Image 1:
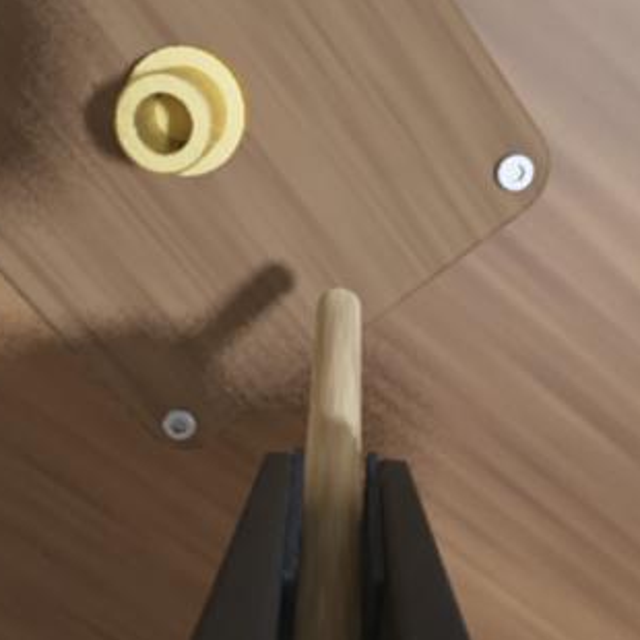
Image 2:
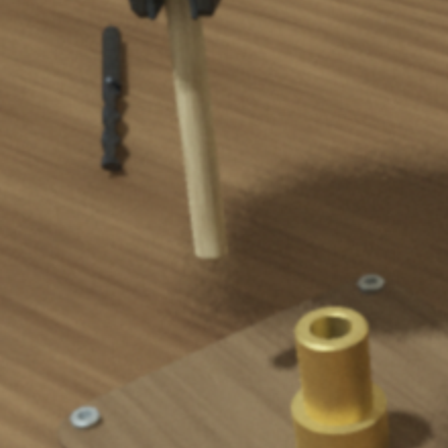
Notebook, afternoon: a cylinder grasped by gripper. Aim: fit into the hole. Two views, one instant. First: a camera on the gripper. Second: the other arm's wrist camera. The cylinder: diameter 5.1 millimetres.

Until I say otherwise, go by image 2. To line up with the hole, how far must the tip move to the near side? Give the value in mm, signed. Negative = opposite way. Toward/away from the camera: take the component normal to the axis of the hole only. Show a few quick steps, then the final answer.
Tip at (212, 257), hole at (331, 326)
Gap along the axis ≈ 0.6 mm
Pushed straight in, it lands at (213, 260)
Its miss has a component of 79.5 px to the far side
Scale that way ≈ 3.55 px/mm
Offset = 79.5 / 3.55 = 22.4 mm
So: 22.4
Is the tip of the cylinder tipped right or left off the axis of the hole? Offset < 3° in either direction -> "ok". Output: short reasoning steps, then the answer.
Tip at (212, 257)
30 mm back along its center line: (188, 55)
If it were straight, that would be at (180, 70)
The difference has a component of 8.8 px right
At about 6.98 px/mm, that's 8.8 / 6.98 = 1.3 mm
Its back end leans asin(1.3 / 30) = 2° that way, so its tip points left
So: ok
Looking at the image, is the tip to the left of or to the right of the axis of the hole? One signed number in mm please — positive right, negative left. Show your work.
Tip at (212, 257), hole at (331, 326)
Gap along the axis ≈ 0.6 mm
Pushed straight in, it lands at (213, 260)
Its miss has a component of 107.4 px left
Scale that way ≈ 6.54 px/mm
Offset = 107.4 / 6.54 = 16.4 mm
So: -16.4
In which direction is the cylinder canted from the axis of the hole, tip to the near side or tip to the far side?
near side
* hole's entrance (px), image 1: (163, 124)
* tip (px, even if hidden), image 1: (338, 304)
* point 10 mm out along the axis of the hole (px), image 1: (145, 134)
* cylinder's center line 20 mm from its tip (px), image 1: (335, 403)
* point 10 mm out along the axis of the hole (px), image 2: (324, 267)
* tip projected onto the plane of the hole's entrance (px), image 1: (338, 303)
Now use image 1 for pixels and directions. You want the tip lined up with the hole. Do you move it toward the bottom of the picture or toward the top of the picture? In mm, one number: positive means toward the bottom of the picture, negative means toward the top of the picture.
-19.9
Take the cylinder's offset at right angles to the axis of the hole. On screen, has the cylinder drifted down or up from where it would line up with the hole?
Down
